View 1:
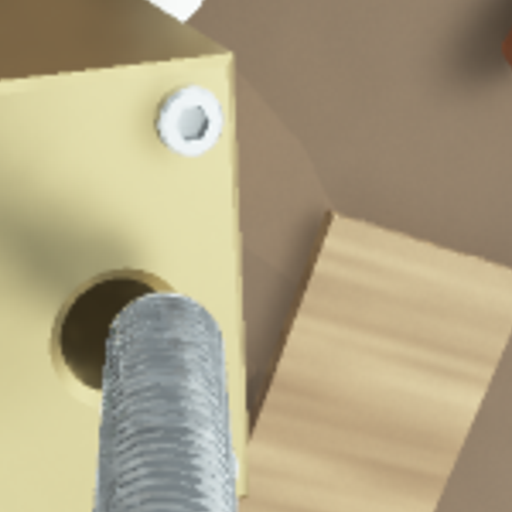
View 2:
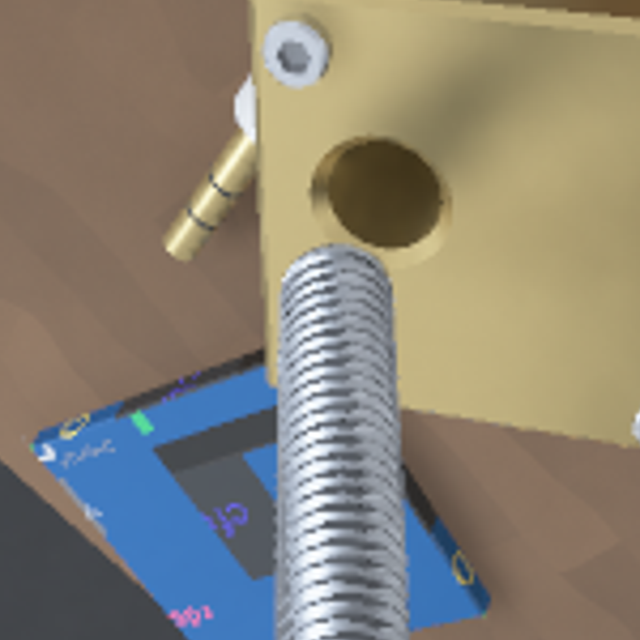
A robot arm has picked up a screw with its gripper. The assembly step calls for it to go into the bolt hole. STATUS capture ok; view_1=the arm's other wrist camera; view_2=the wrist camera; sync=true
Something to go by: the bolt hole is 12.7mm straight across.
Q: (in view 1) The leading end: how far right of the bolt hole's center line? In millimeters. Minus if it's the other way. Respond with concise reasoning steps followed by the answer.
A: Leading end at (165, 346), bolt hole at (121, 341)
Gap along the axis ≈ 10.8 mm
Pushed straight in, it lands at (135, 310)
Its miss has a component of 14.7 px right
Scale that way ≈ 9.15 px/mm
Offset = 14.7 / 9.15 = 1.6 mm
Final answer: +1.6
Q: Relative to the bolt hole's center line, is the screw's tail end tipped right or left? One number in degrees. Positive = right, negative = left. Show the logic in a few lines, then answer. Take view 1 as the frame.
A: Leading end at (165, 346)
30 mm back along its center line: (165, 477)
If it were straight, that would be at (267, 465)
The difference has a component of 98.4 px left
At about 11.13 px/mm, that's 98.4 / 11.13 = 8.8 mm
Its tail end leans asin(8.8 / 30) = 17° that way, so its leading end points right
Final answer: -17
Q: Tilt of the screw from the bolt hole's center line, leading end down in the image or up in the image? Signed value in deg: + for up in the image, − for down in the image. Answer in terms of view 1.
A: +1
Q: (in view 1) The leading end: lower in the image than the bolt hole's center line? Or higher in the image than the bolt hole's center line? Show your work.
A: Leading end at (165, 346), bolt hole at (121, 341)
Gap along the axis ≈ 10.8 mm
Pushed straight in, it lands at (135, 310)
Its miss has a component of 28.4 px up in the image
Scale that way ≈ 9.11 px/mm
Offset = 28.4 / 9.11 = 3.1 mm
Final answer: Higher
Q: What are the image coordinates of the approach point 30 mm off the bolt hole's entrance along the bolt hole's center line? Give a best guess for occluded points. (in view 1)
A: (210, 451)
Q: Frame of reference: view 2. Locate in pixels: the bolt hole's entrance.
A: (380, 204)
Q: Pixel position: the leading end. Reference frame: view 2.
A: (336, 289)
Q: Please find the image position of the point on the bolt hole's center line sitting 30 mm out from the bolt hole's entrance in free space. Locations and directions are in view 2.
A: (296, 388)
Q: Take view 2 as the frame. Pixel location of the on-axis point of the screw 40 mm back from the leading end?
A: (341, 568)
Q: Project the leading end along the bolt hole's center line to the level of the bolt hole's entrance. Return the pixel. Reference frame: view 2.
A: (364, 227)
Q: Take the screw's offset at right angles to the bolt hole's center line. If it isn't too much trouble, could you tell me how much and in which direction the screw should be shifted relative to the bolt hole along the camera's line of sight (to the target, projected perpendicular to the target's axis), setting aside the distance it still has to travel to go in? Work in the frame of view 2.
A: 3.5 mm toward the camera
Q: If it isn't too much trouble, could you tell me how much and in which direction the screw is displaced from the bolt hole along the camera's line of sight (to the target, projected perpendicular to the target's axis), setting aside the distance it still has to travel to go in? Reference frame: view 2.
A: 3.5 mm away from the camera
